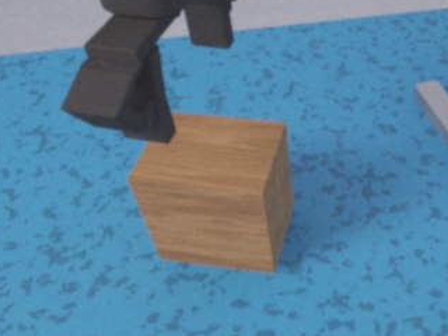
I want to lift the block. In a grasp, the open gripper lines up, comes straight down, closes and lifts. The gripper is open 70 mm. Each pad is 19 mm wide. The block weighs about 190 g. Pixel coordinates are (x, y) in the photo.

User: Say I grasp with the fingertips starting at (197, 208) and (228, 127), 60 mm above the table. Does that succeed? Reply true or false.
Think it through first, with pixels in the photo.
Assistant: Way in: clear.
The fingers overlap it by 13 mm from their tips.
Width at the pads: 59 mm
Once gripped, the pads press on it head-on.
Weight: about 190 g
Center of mass: (220, 193), 1 mm horizontally from the middle of where it's gripped
The pads can hold that.
Answer: true
